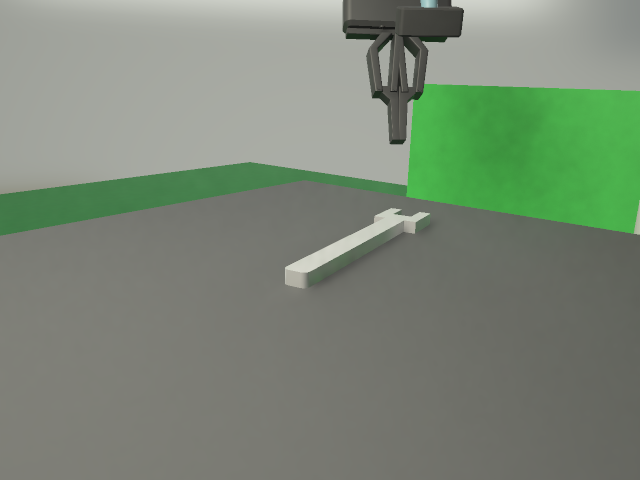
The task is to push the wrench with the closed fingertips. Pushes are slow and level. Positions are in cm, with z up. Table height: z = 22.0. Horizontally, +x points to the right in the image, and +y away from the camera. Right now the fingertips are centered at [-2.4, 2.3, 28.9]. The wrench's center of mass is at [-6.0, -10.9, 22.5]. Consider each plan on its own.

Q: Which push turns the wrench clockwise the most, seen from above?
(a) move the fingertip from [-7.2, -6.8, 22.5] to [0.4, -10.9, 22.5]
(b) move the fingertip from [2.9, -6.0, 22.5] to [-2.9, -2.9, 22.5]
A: (a)

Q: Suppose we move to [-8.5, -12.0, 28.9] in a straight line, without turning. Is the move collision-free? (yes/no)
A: yes

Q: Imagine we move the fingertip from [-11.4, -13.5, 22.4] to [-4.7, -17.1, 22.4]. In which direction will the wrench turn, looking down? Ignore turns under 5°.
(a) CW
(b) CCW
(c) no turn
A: b

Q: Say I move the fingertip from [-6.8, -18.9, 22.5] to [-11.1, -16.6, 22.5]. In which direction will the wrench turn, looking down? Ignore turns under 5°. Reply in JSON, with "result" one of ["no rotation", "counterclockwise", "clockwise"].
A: {"result": "clockwise"}

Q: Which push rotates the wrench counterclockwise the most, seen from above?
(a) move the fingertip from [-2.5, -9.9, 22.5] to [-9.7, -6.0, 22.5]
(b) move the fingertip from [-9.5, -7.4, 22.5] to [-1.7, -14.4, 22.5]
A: (a)

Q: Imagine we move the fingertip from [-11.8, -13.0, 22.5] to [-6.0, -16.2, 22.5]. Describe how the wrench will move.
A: It slides, and turns counterclockwise by about 20° (seen from above).

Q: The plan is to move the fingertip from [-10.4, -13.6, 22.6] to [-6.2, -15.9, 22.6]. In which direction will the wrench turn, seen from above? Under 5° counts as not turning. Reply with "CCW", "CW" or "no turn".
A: CCW
